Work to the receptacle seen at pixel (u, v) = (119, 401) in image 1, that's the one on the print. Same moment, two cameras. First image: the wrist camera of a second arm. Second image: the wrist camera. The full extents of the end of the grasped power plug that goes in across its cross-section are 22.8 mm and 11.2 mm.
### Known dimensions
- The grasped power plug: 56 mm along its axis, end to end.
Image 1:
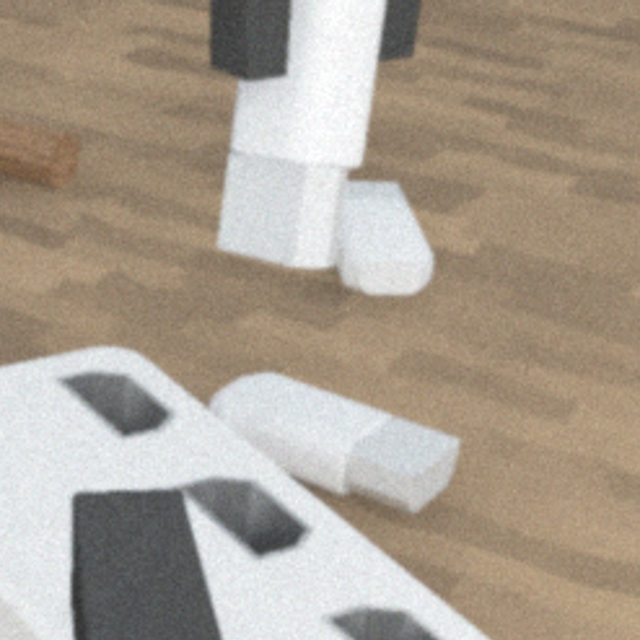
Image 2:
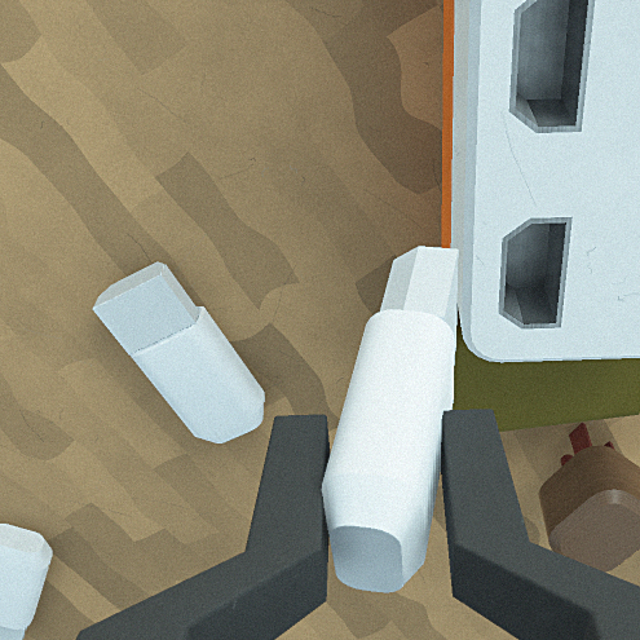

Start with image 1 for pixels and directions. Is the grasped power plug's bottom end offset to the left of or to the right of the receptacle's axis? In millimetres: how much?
Right, 26.0 mm
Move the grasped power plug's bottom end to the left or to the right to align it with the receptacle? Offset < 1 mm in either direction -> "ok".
Left
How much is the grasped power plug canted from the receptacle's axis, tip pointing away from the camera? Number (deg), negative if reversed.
-18
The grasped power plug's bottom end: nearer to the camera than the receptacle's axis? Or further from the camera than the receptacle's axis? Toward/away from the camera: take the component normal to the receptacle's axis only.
Further
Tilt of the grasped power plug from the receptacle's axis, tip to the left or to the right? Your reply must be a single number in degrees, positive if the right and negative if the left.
-2
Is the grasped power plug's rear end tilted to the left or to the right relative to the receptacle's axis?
Right
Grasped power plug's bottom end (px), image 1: [280, 258]
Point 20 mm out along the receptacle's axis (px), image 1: [126, 300]
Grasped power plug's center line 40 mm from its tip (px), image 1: [313, 19]
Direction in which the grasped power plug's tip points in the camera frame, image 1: [-0.10, 0.95, 0.29]
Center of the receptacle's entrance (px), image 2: [533, 275]
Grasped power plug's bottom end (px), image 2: [426, 296]
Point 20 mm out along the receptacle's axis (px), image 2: [548, 322]
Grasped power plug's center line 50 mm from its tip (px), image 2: [375, 525]
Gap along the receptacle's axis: 28.0 mm
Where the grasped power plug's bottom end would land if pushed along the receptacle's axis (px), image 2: [419, 231]
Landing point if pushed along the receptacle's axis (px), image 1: [263, 401]
